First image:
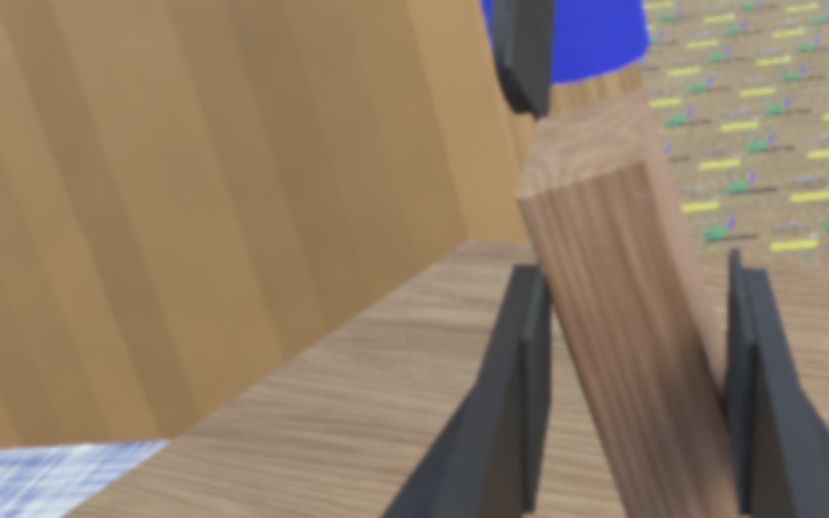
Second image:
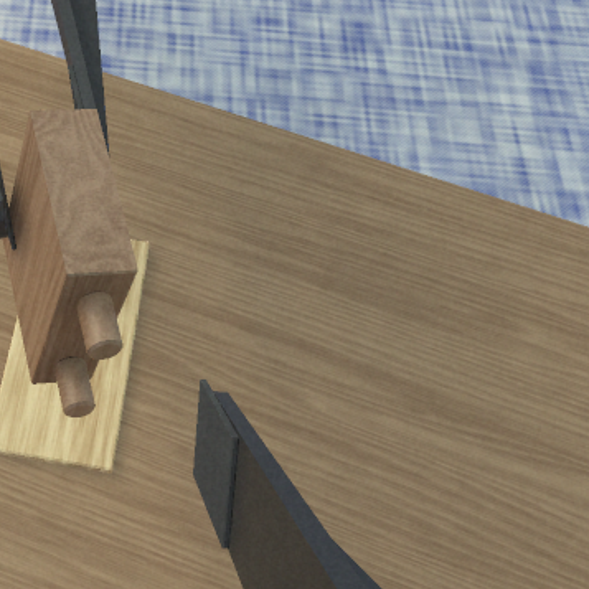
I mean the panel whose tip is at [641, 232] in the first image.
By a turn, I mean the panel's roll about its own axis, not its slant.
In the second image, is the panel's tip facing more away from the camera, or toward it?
Toward
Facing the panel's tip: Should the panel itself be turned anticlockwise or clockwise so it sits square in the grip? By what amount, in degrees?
Anticlockwise, 18 deg
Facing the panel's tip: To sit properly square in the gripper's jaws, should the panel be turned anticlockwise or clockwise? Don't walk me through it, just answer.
Anticlockwise
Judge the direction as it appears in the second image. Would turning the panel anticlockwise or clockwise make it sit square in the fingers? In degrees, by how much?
Anticlockwise, 18 deg
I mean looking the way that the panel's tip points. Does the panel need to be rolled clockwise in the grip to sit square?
Yes
